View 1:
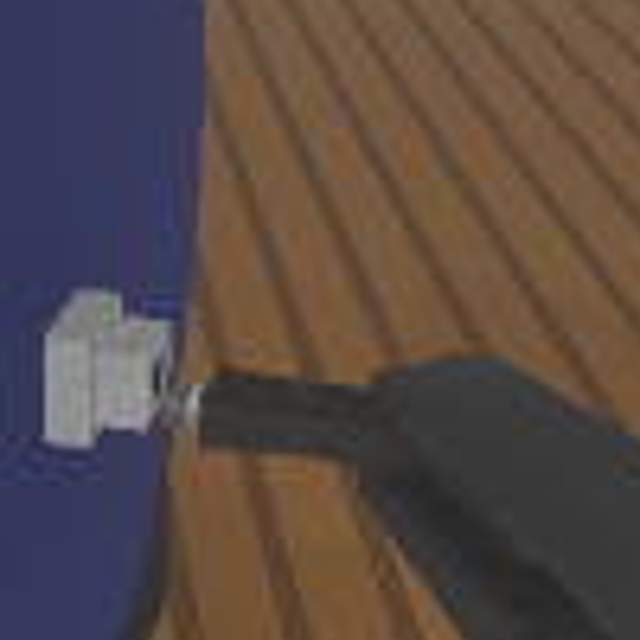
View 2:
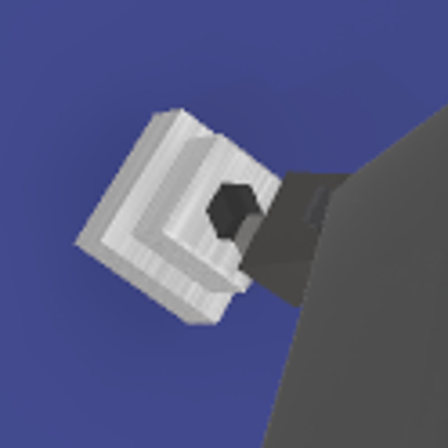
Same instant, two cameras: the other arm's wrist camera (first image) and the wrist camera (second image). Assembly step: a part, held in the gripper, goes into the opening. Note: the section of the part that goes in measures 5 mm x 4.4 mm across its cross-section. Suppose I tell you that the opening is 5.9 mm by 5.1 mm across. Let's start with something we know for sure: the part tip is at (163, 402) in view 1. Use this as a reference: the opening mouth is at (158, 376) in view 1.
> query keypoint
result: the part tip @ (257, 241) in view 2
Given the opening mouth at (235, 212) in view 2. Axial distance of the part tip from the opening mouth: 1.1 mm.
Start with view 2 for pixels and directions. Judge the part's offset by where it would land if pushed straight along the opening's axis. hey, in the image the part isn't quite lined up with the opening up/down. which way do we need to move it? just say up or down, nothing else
up
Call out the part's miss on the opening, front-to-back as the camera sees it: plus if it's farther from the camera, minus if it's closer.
+1 mm
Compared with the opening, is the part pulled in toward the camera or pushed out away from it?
Pushed out
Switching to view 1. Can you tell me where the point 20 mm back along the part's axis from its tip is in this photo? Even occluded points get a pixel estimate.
(328, 422)
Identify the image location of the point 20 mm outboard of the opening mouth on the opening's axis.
(323, 394)
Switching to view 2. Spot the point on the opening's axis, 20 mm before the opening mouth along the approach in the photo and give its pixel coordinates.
(359, 199)
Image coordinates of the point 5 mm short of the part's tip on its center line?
(287, 239)
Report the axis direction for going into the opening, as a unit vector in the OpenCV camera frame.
[-0.61, 0.10, 0.79]
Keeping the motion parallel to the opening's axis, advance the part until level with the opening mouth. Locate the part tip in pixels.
(251, 241)
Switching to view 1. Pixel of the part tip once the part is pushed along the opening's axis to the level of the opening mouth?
(155, 401)
